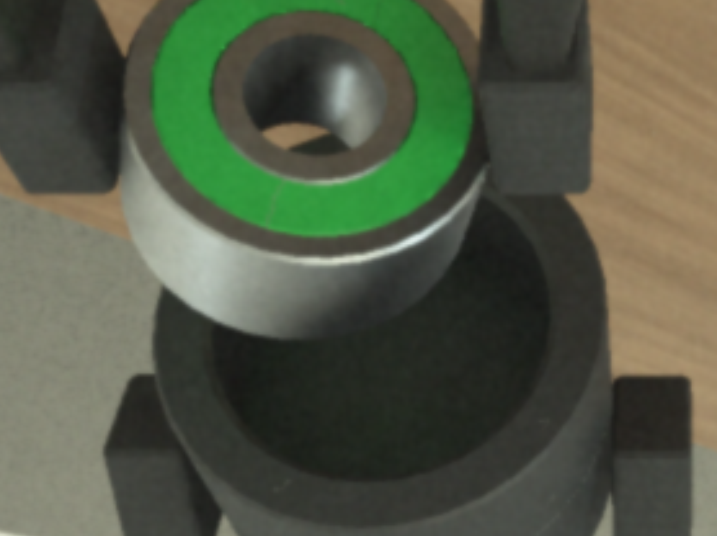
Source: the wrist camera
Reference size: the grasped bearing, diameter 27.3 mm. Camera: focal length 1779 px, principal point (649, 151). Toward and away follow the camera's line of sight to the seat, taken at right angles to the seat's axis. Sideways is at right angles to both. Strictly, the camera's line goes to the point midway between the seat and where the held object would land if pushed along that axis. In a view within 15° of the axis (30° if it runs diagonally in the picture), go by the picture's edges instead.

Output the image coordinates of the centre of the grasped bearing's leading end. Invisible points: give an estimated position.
(299, 180)

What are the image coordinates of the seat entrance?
(380, 312)

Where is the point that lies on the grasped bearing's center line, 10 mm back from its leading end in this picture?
(311, 116)

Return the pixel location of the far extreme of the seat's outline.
(335, 176)

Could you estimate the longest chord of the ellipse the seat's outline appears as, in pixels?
344 px

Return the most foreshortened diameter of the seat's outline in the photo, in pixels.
299 px

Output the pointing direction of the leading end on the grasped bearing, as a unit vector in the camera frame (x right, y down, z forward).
[-0.25, 0.49, 0.84]

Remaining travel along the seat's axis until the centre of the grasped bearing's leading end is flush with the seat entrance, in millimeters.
12 mm

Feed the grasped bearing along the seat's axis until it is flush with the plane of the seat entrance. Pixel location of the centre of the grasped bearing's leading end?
(323, 251)

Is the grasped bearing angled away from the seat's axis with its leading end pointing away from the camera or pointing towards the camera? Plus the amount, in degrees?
Away, 6.2°

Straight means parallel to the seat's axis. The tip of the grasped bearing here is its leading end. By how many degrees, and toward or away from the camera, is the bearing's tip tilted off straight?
6.2 degrees, away from the camera.

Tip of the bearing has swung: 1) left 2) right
1

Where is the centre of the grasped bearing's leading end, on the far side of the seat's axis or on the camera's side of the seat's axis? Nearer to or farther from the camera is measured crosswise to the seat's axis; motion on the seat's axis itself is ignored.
Far side

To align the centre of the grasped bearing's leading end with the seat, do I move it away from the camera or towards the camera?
Towards

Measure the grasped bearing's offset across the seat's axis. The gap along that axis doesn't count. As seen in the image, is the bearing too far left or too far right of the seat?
Too far left

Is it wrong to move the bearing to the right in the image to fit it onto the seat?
No
